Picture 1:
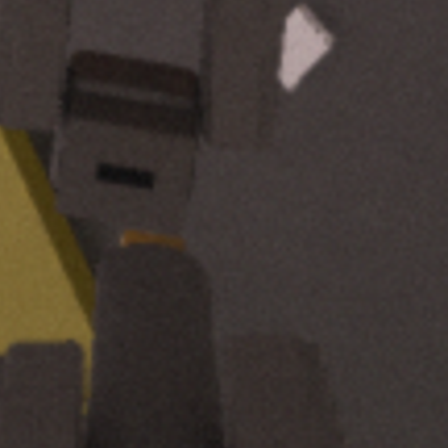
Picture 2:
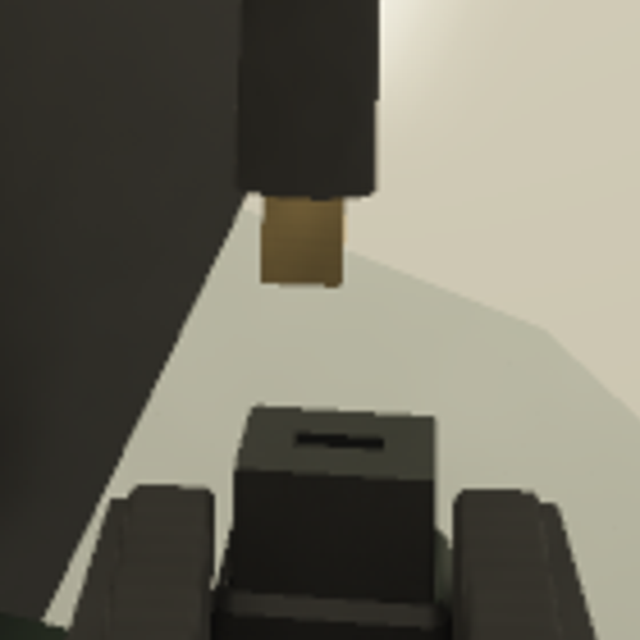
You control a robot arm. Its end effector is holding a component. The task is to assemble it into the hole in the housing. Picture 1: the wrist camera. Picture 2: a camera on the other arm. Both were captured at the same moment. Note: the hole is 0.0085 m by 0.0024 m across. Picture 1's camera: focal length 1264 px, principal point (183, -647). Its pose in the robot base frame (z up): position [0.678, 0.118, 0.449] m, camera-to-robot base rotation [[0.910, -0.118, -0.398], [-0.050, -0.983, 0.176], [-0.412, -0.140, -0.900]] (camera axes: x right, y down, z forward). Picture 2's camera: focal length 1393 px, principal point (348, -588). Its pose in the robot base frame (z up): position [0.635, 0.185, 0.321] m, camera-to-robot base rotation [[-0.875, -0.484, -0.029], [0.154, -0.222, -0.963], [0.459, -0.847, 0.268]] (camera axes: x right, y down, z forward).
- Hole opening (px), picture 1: (125, 176)
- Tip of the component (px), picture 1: (153, 241)
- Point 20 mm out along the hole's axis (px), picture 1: (123, 248)
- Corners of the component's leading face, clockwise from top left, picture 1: (125, 229), (183, 238), (180, 254), (123, 245)
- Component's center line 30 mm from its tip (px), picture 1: (154, 382)
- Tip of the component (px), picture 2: (301, 281)
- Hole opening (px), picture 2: (339, 441)
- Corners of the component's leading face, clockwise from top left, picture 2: (263, 276), (340, 280), (339, 287), (261, 283)
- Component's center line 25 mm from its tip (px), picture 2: (310, 9)
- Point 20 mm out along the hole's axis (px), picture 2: (345, 207)
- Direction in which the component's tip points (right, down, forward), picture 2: [-0.03, 0.97, -0.23]
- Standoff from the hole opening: 12.6 mm
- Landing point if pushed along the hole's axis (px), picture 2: (296, 428)
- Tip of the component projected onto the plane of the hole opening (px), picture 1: (152, 196)
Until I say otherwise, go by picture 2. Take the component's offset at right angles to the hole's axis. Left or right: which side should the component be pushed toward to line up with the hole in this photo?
right
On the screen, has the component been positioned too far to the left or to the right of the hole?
It has been positioned too far to the left.
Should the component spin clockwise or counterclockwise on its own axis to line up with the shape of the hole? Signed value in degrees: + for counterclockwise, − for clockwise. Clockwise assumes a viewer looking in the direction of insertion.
-1
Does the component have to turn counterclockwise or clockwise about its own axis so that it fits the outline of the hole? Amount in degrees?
Clockwise, 1°
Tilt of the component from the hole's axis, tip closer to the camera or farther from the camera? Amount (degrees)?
0°
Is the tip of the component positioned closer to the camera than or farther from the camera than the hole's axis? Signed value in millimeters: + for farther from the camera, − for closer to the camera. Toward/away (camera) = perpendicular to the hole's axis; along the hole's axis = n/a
2.2
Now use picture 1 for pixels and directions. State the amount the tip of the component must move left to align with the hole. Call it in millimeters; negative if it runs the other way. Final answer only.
3.9
